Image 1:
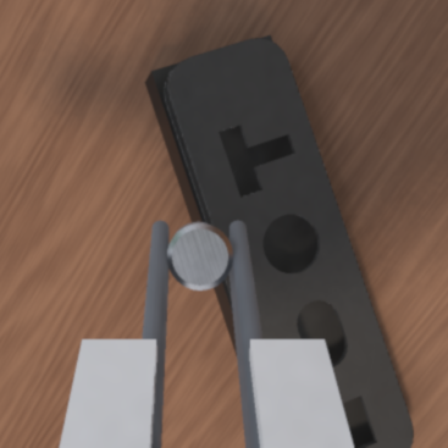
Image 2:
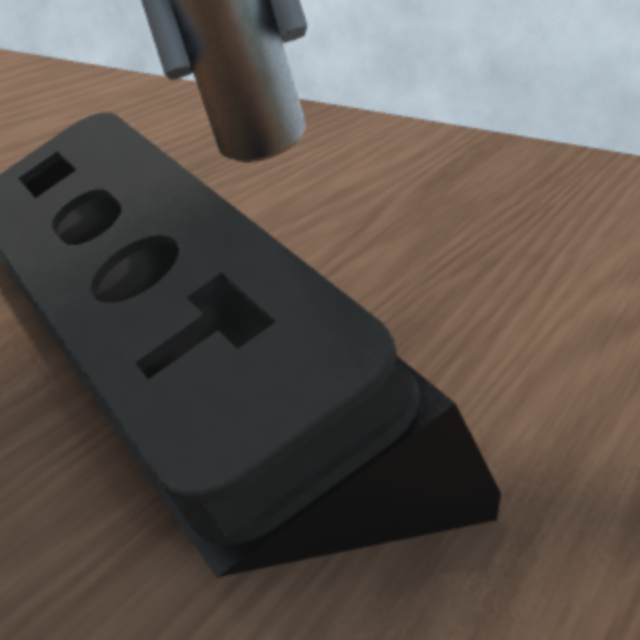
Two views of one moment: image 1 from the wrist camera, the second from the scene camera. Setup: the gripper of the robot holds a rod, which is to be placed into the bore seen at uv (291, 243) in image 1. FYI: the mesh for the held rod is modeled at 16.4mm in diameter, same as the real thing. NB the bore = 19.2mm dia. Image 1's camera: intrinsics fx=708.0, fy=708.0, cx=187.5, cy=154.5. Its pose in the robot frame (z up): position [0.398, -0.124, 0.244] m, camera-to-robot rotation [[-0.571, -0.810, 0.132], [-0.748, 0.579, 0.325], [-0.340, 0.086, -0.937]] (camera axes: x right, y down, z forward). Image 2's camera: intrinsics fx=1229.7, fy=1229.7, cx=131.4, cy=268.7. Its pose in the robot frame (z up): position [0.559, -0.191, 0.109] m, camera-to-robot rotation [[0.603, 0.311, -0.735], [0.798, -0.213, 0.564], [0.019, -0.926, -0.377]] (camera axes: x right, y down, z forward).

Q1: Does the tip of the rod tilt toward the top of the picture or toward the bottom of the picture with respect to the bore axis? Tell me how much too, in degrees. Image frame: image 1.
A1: 0°
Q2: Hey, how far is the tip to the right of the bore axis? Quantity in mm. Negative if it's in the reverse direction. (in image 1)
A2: -32.9
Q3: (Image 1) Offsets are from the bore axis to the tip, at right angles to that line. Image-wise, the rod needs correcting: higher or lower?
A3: Higher
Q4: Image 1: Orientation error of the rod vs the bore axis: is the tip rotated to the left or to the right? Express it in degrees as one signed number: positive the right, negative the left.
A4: 10
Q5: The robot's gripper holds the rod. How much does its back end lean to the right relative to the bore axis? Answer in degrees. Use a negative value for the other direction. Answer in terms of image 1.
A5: -10
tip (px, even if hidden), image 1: [198, 249]
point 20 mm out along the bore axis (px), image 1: [312, 246]
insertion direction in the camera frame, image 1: [-0.17, 0.09, 0.98]
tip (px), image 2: [263, 141]
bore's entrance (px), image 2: [134, 268]
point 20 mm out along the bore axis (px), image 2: [83, 187]
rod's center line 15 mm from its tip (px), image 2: [241, 69]
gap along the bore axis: 11.5 mm
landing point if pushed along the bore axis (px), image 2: [289, 190]
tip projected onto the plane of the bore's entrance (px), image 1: [191, 247]
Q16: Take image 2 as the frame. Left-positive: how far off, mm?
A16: -32.6 mm
